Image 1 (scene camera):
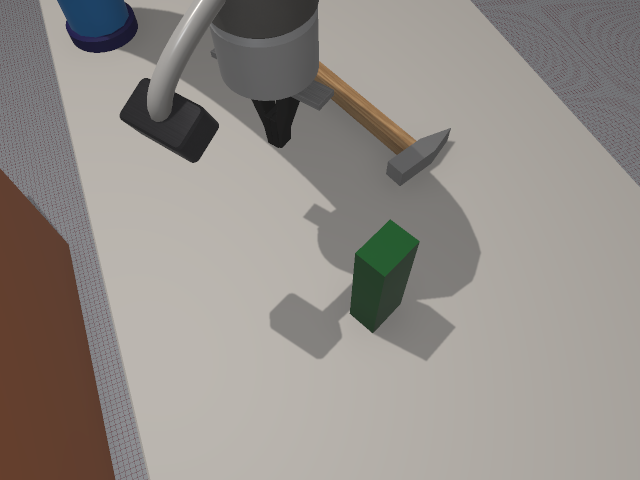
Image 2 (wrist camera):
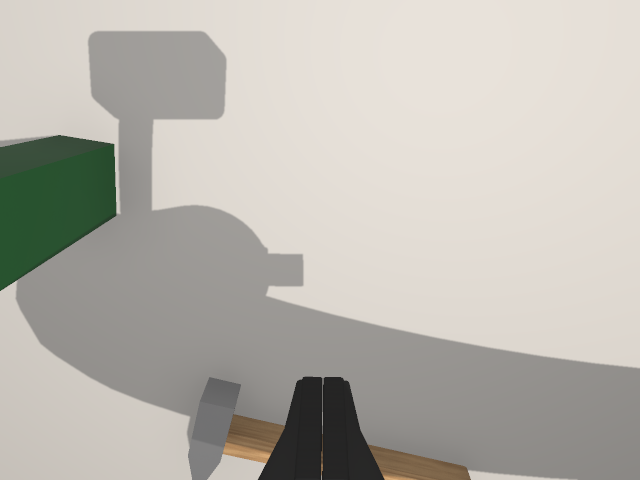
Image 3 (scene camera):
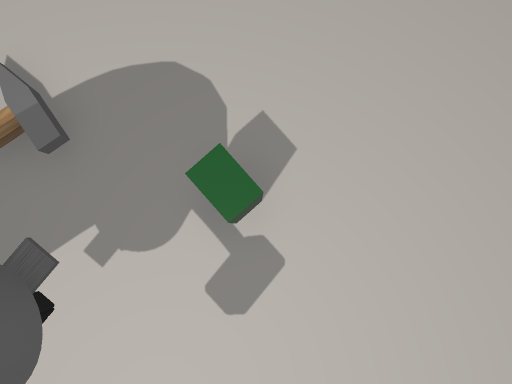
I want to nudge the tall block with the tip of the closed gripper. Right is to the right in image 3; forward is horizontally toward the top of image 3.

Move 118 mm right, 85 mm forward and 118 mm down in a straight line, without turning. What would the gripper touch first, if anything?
The tall block
